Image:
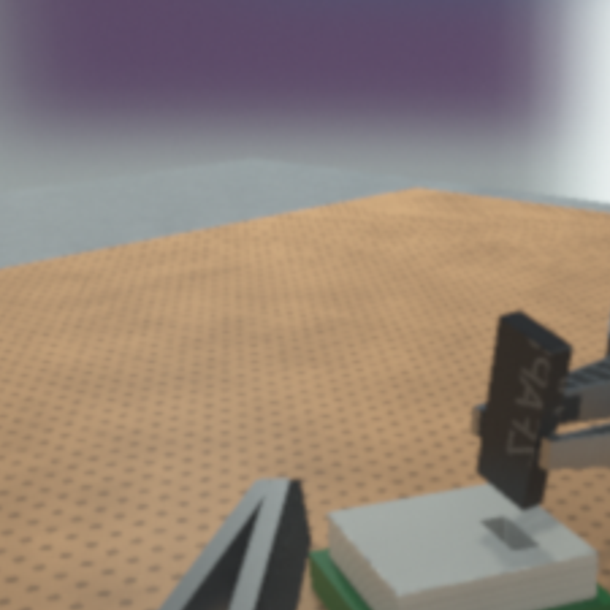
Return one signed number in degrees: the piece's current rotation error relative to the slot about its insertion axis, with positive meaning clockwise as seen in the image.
-14

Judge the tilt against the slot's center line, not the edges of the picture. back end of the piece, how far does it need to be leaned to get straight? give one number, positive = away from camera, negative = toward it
+13°

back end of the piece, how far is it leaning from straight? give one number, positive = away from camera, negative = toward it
-13°

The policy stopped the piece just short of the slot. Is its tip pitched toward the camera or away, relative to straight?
Its tip is pitched away from the camera.

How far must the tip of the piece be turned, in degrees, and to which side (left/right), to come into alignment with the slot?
7 degrees, right

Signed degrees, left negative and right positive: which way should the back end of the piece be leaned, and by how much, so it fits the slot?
-7°

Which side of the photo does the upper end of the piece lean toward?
The right.
